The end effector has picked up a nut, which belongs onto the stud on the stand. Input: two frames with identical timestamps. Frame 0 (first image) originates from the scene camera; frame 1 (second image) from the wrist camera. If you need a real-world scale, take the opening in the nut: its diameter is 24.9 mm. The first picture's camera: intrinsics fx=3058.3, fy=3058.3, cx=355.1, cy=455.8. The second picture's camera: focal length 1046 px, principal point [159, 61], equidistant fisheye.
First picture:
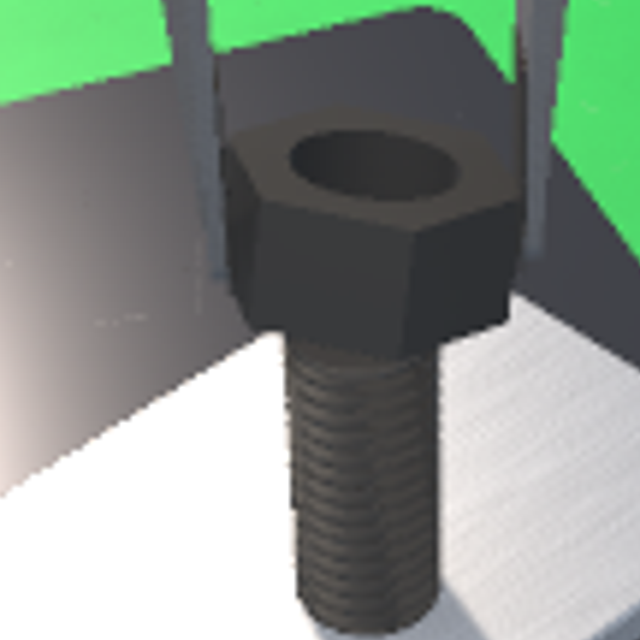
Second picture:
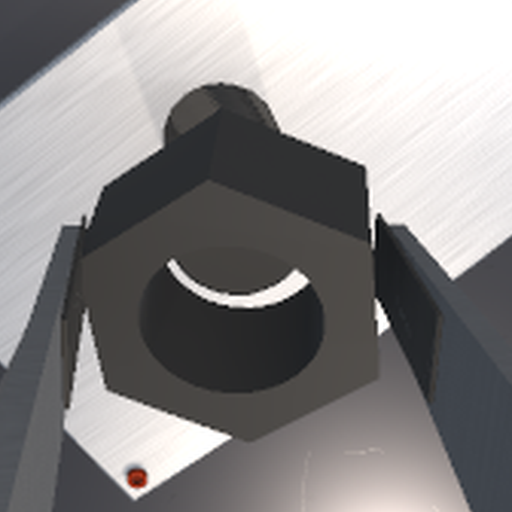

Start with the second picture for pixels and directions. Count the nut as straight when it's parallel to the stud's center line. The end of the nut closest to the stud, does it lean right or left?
It leans right.
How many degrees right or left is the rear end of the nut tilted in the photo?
11° left.
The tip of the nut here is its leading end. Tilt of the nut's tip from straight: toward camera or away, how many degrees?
Toward, 11°
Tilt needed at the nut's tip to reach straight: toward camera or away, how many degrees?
Away, 11°
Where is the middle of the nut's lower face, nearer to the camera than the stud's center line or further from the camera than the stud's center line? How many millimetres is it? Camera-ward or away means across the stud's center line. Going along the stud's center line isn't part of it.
Nearer, 0.3 mm
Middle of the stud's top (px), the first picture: [360, 322]
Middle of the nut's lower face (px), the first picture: [360, 292]
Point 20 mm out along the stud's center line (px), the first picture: [357, 215]
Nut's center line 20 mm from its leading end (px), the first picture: [374, 167]
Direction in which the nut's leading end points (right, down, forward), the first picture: [-0.10, 0.87, 0.48]
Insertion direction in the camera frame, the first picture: [0.03, 0.74, 0.67]
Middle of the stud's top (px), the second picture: [240, 228]
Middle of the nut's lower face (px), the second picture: [242, 240]
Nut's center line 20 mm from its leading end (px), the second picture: [231, 321]
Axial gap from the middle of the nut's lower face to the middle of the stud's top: 5.9 mm
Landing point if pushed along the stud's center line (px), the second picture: [239, 227]
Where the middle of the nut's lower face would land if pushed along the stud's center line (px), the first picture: [361, 323]
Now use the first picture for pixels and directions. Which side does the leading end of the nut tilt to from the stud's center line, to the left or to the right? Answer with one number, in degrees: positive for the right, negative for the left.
-7
